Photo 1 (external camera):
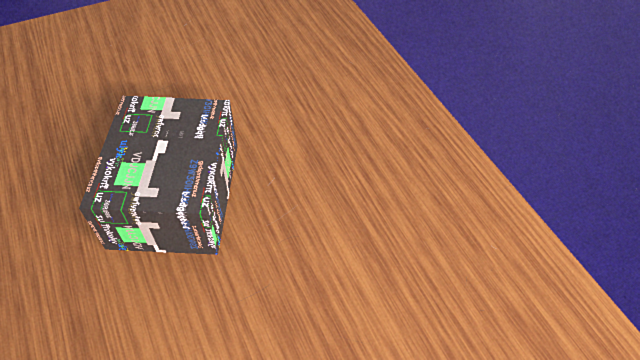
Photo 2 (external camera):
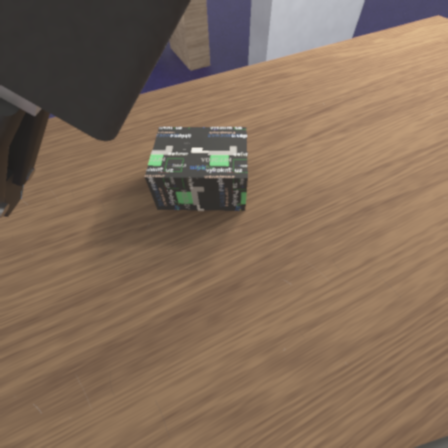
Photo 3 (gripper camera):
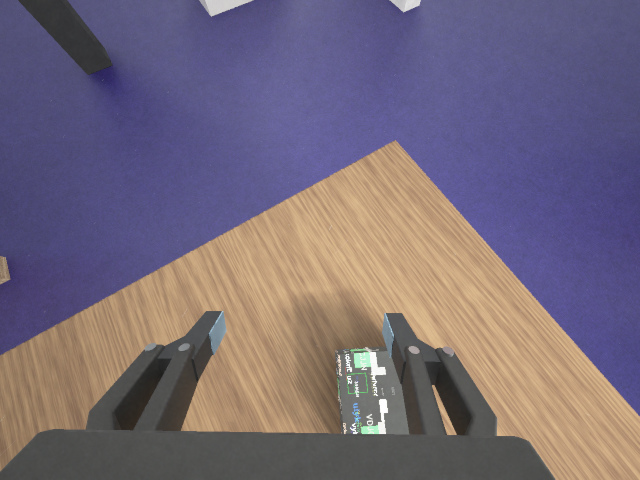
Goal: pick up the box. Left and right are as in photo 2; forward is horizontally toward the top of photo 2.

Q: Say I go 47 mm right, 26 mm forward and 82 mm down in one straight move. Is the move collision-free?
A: No
